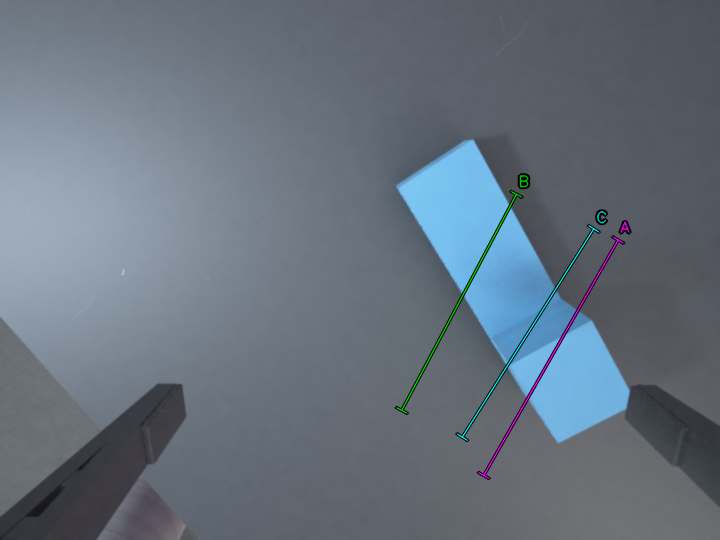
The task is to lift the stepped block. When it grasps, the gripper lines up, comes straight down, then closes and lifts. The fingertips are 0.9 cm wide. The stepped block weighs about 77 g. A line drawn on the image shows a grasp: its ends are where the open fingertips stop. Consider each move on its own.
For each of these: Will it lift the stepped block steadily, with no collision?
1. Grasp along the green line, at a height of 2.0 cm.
No
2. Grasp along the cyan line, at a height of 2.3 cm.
No
